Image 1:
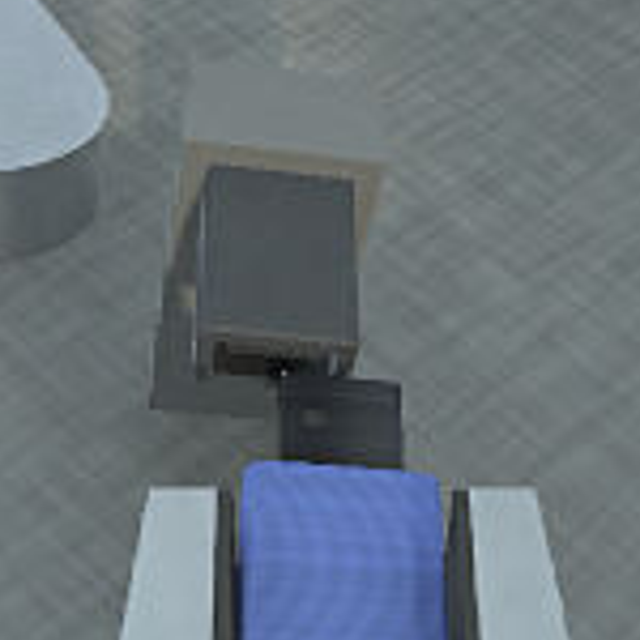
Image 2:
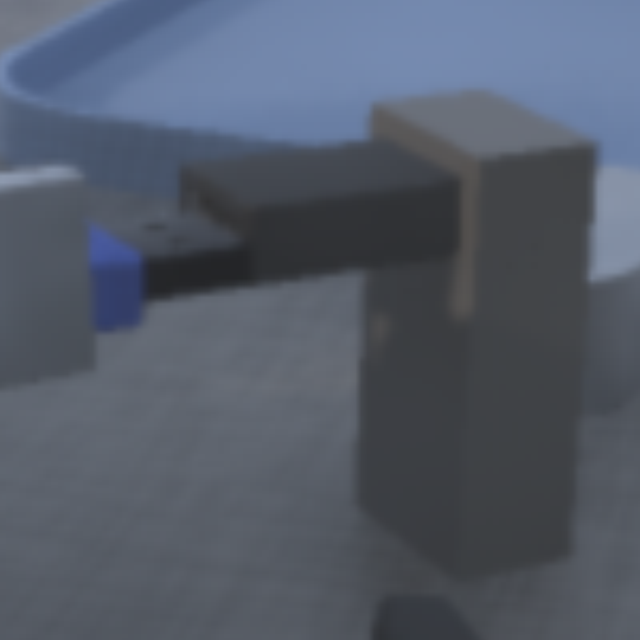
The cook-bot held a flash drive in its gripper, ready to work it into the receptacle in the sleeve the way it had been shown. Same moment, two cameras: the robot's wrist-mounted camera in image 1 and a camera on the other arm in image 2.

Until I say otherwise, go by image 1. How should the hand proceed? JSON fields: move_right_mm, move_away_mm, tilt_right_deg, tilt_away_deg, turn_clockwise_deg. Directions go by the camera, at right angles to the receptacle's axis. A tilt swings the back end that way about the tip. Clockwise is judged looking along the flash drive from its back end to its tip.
{"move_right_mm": -6.2, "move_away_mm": -1.3, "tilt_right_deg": 0, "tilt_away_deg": 0, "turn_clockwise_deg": 2}

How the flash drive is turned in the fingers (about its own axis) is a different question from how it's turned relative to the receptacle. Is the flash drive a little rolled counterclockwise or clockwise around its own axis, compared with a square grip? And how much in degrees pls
Clockwise, 7°
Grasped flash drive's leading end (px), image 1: [337, 389]
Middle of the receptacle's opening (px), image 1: [274, 363]
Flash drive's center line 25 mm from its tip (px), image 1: [341, 604]
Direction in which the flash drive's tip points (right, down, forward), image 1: [0.00, -0.85, 0.53]
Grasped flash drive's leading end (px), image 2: [219, 249]
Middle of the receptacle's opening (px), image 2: [211, 224]
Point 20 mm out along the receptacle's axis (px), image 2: [23, 250]
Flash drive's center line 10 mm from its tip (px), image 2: [124, 262]
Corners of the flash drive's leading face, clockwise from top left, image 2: [191, 210], [248, 243], [247, 288], [191, 254]
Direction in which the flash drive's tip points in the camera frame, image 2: [0.88, -0.12, 0.47]
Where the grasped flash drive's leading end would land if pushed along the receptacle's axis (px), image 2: [241, 246]
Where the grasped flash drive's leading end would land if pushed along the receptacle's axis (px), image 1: [336, 371]

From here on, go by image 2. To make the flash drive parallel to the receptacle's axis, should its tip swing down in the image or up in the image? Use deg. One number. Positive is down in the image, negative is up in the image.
0
